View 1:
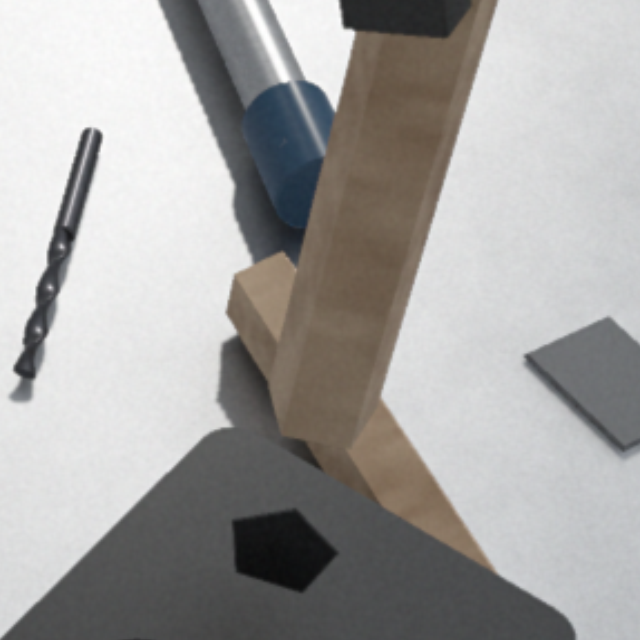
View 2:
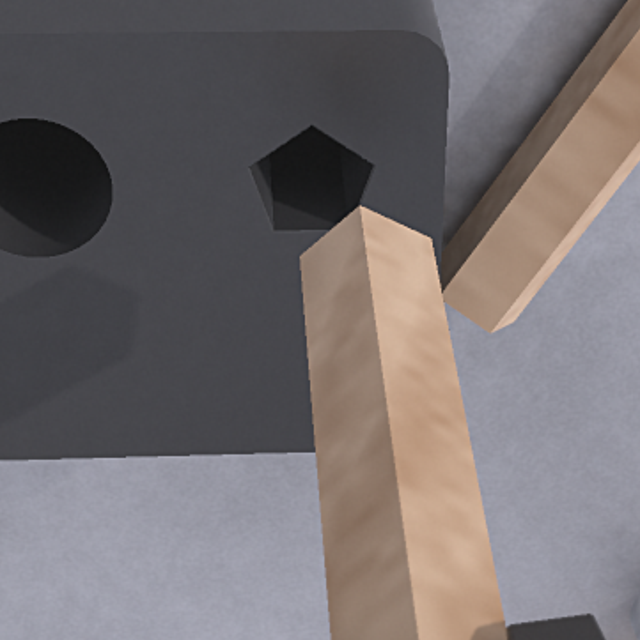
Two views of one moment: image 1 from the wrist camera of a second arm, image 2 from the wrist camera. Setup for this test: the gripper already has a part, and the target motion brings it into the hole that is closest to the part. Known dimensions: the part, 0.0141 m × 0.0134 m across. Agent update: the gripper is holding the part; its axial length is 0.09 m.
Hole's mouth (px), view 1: [281, 548]
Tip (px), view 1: [320, 408]
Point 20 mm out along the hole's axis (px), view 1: [309, 444]
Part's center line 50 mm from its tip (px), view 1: [406, 92]
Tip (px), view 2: [368, 265]
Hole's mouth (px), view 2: [311, 185]
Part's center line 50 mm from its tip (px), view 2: [408, 565]
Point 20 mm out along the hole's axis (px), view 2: [320, 274]
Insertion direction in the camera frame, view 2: [-0.08, -0.60, 0.80]
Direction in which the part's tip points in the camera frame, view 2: [-0.08, -0.60, 0.80]
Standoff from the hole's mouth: 21.3 mm
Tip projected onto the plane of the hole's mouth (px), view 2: [355, 171]
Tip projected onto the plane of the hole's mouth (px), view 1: [290, 520]
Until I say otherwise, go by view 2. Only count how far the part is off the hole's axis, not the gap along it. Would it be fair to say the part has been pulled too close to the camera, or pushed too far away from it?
pulled
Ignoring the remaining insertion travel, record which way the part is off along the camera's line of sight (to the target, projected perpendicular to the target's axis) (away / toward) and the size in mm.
Toward, 1.2 mm
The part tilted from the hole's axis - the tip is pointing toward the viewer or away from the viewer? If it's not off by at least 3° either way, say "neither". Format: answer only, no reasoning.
neither
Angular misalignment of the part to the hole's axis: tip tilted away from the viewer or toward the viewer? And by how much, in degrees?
0°
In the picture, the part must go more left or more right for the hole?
More left
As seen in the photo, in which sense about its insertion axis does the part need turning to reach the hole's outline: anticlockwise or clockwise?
clockwise
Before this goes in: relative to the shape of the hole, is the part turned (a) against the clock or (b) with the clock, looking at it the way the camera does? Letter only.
a
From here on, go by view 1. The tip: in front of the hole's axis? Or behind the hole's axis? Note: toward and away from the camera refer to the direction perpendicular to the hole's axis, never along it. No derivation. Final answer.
Behind
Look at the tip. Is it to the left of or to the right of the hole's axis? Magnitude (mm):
Right, 0.2 mm
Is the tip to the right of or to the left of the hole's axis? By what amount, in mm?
Right, 0.2 mm
